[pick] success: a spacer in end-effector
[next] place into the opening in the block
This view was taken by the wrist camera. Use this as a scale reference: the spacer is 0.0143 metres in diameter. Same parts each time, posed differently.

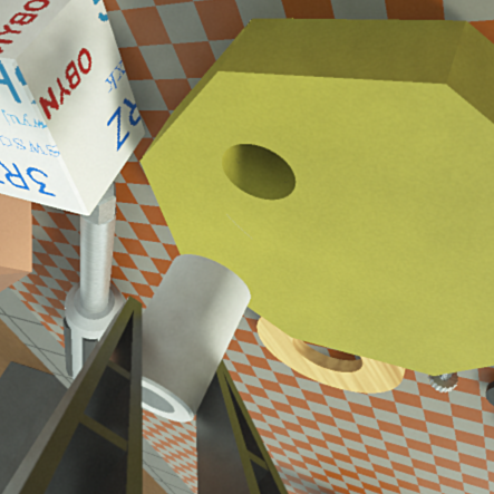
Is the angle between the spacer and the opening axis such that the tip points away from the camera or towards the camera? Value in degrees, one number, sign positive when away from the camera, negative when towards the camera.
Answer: -1
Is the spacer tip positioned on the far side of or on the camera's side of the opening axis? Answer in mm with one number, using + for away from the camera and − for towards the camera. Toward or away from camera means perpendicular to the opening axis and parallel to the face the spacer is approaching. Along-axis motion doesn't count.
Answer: 1.0
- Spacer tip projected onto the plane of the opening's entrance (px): (262,178)
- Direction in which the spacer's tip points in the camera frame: [0.44, -0.74, 0.51]

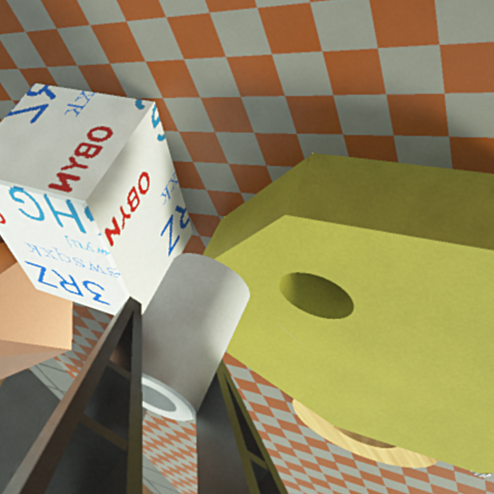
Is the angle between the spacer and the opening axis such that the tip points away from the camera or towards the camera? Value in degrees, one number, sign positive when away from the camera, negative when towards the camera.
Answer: 0
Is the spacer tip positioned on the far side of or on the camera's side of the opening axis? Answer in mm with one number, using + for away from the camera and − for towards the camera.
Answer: -12.8
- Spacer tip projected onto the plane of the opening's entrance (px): (239,222)
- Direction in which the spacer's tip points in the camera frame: [0.43, -0.73, 0.53]
